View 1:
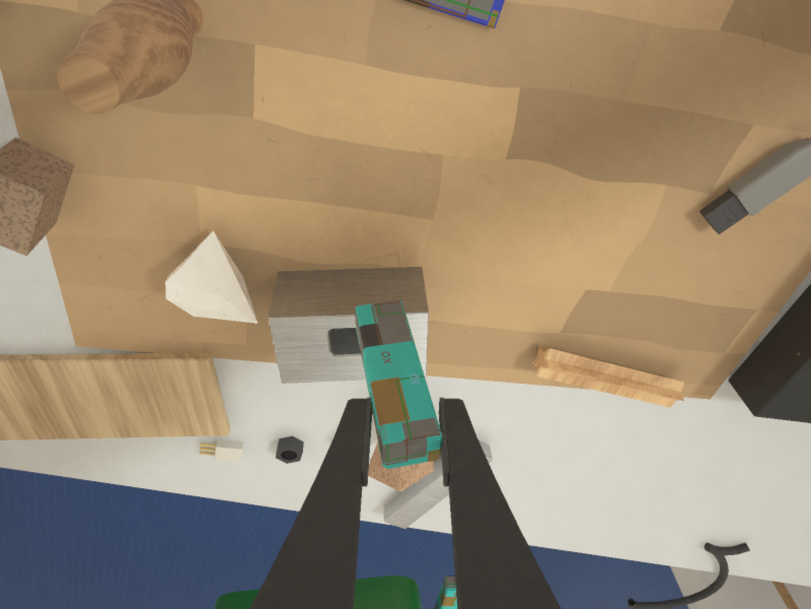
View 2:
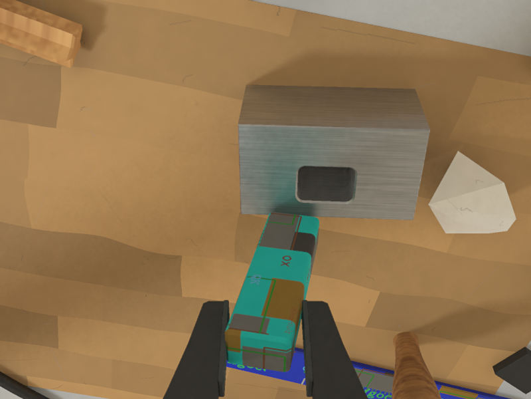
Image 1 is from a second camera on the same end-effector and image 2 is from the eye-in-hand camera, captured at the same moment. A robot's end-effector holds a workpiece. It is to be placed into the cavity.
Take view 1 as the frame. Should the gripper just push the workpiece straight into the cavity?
No. Tilt the workpiece's back end 8° left and 4° towards the camera, pivoting on its leading end. Move the workpiece 8.9 mm left and 15.8 mm away from the camera. Then slide it straight in.
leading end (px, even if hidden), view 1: (378, 313)
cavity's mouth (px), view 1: (353, 342)
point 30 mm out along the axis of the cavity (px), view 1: (352, 404)
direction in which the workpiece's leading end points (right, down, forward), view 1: [-0.20, -0.66, 0.72]
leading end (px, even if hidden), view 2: (293, 227)
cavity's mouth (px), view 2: (325, 185)
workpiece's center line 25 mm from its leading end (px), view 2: (280, 274)
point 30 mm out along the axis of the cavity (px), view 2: (328, 246)
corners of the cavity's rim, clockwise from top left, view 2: (298, 166), (356, 168), (352, 203), (296, 201)
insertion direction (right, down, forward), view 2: [0.06, -0.58, 0.82]
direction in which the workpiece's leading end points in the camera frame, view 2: [0.20, -0.51, 0.84]
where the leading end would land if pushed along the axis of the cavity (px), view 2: (293, 222)
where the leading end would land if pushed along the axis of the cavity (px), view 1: (378, 308)

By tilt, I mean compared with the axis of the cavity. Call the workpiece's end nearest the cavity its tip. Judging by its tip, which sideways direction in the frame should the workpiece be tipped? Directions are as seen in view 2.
Left
